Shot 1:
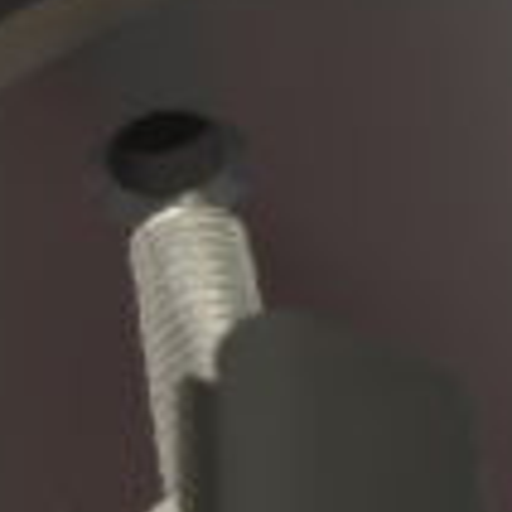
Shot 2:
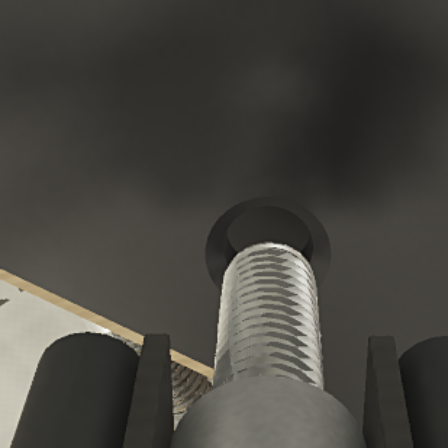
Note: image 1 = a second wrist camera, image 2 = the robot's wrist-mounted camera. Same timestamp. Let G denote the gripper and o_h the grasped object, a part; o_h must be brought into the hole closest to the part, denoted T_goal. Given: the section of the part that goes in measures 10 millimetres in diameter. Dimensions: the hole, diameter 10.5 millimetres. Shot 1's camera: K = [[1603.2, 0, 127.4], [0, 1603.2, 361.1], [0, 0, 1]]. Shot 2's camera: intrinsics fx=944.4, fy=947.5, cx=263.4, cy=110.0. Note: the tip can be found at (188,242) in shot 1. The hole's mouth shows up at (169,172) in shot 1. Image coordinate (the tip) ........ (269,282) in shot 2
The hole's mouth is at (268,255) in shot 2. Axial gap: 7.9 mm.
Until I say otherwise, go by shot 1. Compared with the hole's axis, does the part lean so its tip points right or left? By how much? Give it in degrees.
0.0°
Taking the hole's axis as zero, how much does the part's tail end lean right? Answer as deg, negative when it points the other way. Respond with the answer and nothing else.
0.0
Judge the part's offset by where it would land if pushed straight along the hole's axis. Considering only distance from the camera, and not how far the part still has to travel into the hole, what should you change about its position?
Move it closer to the camera
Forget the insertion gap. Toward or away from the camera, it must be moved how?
Toward the camera
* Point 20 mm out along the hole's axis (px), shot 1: (200,352)
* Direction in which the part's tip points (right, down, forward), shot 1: [-0.10, -0.78, 0.62]
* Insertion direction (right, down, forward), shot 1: [-0.10, -0.78, 0.62]
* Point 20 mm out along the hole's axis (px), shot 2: (266,351)
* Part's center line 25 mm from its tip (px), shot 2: (268,430)
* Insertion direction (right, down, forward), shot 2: [0.01, -0.31, 0.95]
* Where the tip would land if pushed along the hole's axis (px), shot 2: (269,249)
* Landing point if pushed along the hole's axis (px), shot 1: (176,176)
